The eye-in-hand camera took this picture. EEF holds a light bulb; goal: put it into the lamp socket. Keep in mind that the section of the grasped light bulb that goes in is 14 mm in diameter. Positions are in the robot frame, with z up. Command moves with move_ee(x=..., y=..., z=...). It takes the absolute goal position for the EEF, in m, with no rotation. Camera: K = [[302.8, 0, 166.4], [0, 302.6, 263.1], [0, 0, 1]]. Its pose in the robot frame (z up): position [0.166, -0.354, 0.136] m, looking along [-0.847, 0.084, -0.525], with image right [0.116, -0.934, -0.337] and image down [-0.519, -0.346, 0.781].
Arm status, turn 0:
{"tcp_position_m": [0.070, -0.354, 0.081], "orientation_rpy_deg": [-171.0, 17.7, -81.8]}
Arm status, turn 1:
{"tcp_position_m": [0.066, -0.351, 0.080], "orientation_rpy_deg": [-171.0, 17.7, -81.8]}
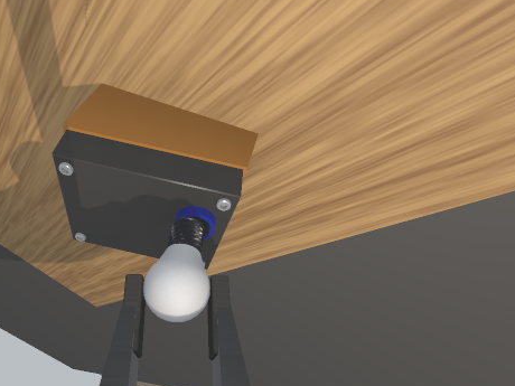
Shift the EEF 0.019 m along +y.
move_ee(x=0.066, y=-0.332, z=0.080)
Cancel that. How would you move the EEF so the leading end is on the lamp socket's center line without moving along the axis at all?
move_ee(x=0.058, y=-0.354, z=0.080)
